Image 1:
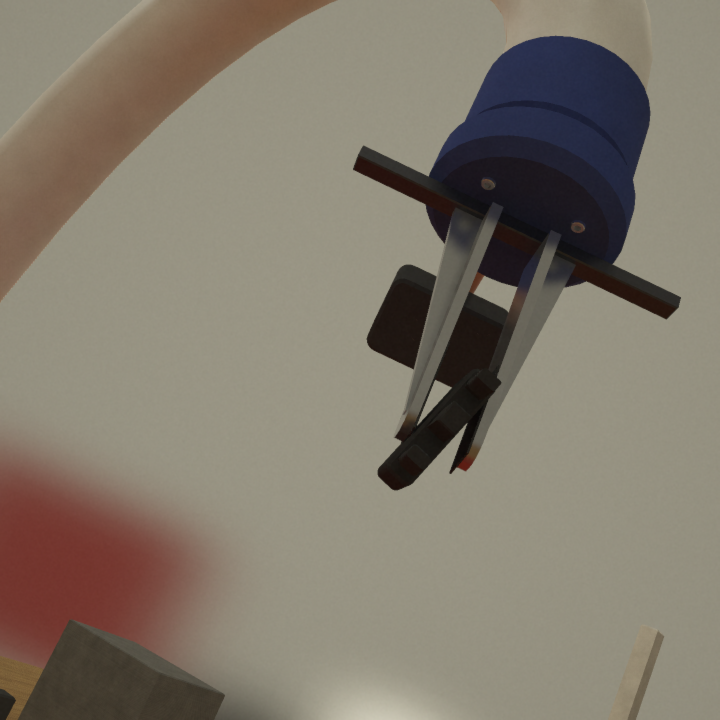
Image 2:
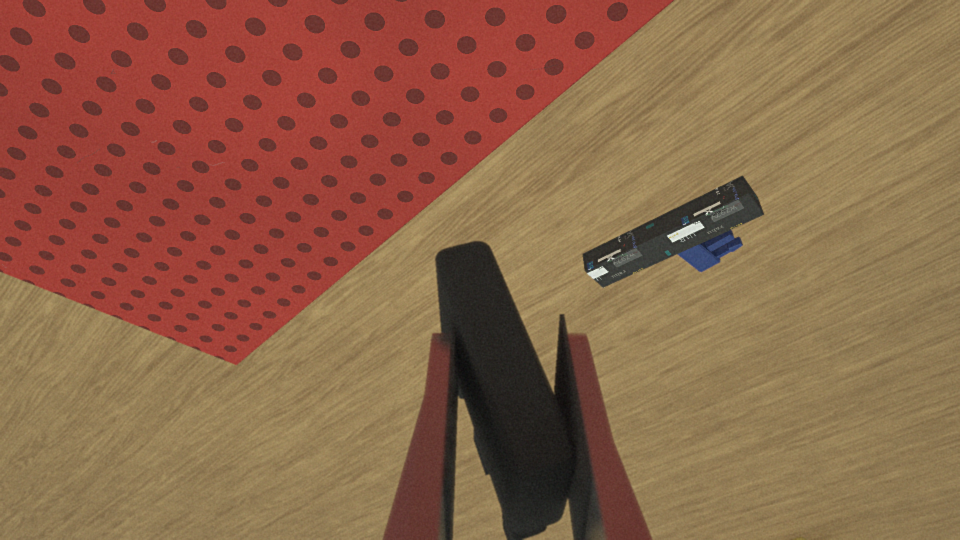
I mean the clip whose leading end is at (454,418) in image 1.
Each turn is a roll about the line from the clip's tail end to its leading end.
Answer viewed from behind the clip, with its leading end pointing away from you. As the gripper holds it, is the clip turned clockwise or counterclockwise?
counterclockwise

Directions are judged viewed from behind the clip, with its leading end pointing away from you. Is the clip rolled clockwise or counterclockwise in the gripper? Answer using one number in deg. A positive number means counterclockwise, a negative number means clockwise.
18

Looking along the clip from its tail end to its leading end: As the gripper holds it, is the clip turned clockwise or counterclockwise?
counterclockwise

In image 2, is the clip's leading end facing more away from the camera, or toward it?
away

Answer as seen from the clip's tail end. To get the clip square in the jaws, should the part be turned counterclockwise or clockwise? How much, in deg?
18° clockwise
